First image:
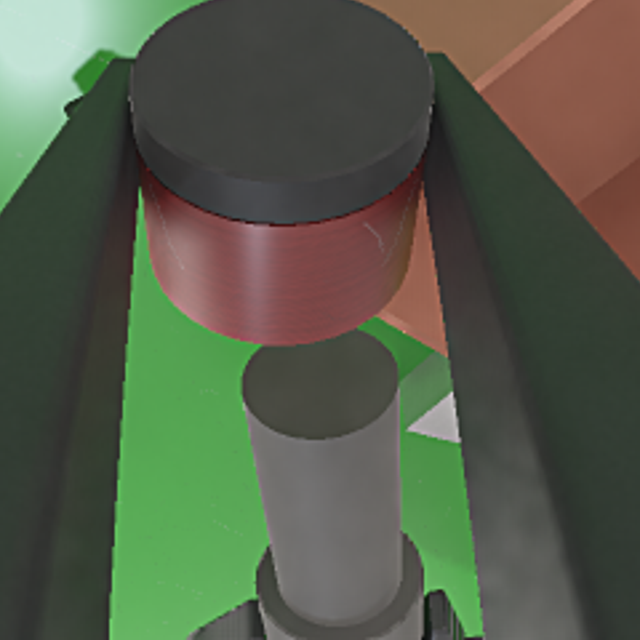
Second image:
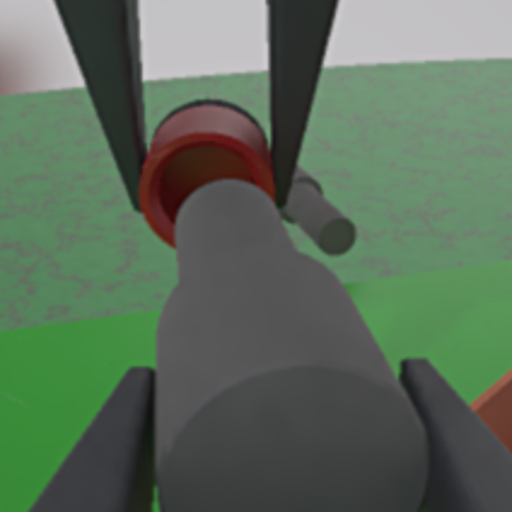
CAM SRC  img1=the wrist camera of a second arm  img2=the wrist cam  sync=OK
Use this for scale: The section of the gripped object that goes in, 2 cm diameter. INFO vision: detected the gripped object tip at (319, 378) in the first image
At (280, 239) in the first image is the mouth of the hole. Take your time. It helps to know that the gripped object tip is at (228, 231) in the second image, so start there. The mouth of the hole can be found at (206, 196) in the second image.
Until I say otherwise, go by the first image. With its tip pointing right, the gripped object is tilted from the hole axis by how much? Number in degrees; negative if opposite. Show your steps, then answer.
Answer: Tip at (319, 378)
50 mm back along its center line: (339, 572)
If it were straight, that would be at (308, 536)
The difference has a component of 31.7 px right
At about 6.13 px/mm, that's 31.7 / 6.13 = 5.2 mm
Its back end leans asin(5.2 / 50) = 6° that way, so its tip points left
Answer: -6
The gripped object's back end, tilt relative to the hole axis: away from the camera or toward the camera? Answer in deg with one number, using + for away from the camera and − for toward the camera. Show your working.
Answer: Tip at (319, 378)
50 mm back along its center line: (339, 572)
If it were straight, that would be at (308, 536)
The difference has a component of 37.1 px toward the camera
At about 5.32 px/mm, that's 37.1 / 5.32 = 7.0 mm
Its back end leans asin(7.0 / 50) = 8° that way, so its tip points away from the camera
Answer: -8
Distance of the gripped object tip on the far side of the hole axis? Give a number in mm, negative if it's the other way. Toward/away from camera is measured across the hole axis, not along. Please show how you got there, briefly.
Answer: The first image: tip at (319, 378), hole at (280, 239)
The second image: tip at (228, 231), hole at (206, 196)
Let g be the gap along the axis, d the offset away from the first image's camera, and s the offset to the right in the first image
s ≈ 5.2 mm
In the first image it looks 18.0 mm out along the axis: 0.66 g - 0.75 d + 0.03 s = 18.0
In the second image it looks 6.3 mm out along the axis: 0.39 g + 0.9 d - 0.18 s = 6.3
Solving: g = 24.2 mm, d = -2.5 mm
Answer: -2.5
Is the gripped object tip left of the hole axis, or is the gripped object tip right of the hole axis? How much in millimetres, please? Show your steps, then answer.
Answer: Tip at (319, 378), hole at (280, 239)
Gap along the axis ≈ 24.2 mm
Pushed straight in, it lands at (327, 258)
Its miss has a component of 47.9 px right
Scale that way ≈ 9.14 px/mm
Offset = 47.9 / 9.14 = 5.2 mm
Answer: 5.2 mm right
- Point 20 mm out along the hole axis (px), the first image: (279, 342)
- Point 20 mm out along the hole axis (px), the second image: (203, 237)
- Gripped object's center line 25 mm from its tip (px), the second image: (240, 276)
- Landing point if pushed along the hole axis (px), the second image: (229, 182)
